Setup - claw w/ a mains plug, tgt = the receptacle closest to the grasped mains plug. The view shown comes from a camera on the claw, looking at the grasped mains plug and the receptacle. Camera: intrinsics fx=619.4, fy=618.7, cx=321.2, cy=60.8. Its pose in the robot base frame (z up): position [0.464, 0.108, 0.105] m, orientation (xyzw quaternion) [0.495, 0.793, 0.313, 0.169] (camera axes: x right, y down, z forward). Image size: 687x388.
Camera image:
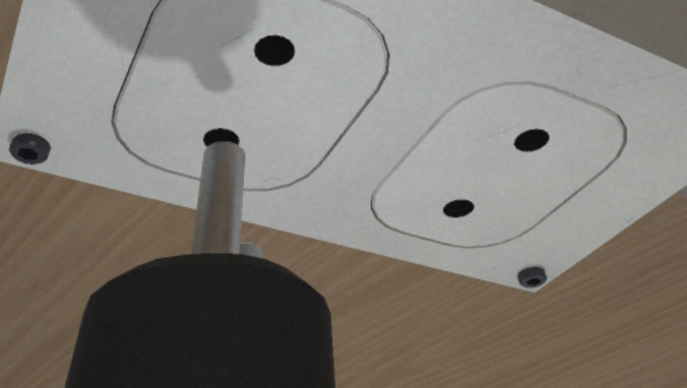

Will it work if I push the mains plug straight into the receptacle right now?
No. Twist the mains plug 29° clockwise, as seen from its rear end. Then push it straight in.
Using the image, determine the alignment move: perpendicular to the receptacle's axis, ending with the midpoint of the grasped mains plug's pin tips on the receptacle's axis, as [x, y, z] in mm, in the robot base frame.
[0.2, 0.3, 0.0]
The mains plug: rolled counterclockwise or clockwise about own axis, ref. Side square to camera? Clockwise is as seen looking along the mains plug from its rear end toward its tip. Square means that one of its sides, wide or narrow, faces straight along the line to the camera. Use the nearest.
Counterclockwise
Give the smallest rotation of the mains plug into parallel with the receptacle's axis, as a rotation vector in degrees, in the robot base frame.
[0, 0, 0]
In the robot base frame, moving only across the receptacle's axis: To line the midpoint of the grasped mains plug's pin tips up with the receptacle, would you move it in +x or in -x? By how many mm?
0.2 mm +x
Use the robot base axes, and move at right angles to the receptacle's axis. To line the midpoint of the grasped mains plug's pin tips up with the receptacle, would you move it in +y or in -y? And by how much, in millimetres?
0.3 mm +y
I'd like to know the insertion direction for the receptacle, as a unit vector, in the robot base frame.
[0.00, 0.00, -1.00]
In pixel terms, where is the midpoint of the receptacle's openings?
[246, 98]
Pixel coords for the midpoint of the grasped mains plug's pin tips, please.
[236, 205]
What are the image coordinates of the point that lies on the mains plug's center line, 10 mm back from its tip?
[230, 285]
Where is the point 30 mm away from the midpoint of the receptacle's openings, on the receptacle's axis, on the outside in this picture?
[231, 308]
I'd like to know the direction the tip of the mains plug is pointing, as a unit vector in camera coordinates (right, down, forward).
[-0.04, -0.66, 0.75]
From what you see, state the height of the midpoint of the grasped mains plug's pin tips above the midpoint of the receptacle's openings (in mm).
17.7
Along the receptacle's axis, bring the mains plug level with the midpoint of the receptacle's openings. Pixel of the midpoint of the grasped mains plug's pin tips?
[244, 96]
